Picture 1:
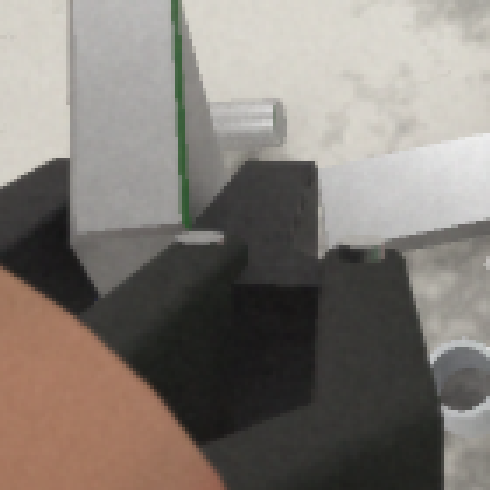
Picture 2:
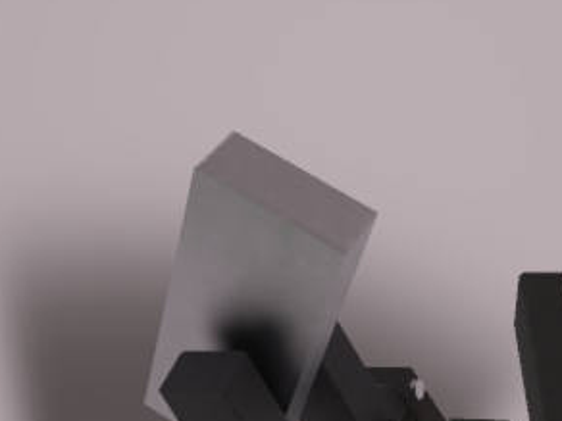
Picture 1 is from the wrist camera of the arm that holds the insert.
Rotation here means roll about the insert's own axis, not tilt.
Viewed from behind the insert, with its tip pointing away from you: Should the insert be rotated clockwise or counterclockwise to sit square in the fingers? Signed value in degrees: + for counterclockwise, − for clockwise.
-8

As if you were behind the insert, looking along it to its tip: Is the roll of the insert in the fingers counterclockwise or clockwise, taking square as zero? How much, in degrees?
counterclockwise, 8 deg

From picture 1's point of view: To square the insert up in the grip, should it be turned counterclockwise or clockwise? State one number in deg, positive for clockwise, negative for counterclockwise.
8

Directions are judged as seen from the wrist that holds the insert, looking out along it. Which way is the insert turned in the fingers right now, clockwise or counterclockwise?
counterclockwise
